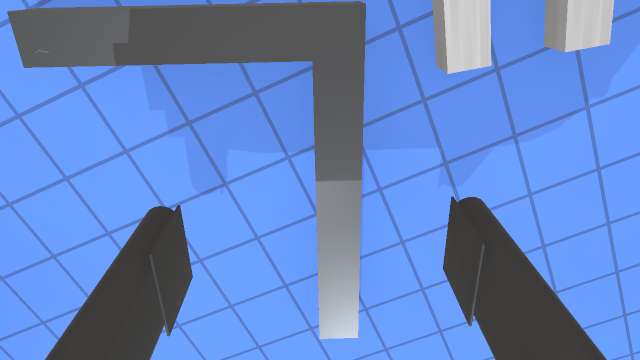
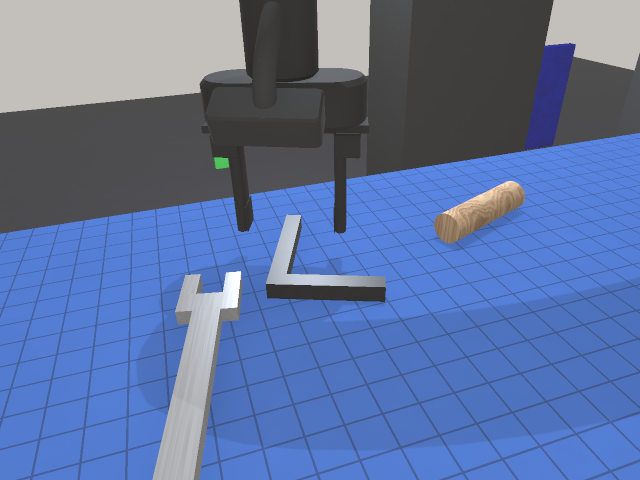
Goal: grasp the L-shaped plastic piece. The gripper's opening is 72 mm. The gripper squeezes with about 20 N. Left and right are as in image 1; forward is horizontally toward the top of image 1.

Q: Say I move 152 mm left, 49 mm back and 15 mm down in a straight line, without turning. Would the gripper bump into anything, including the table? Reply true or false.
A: true
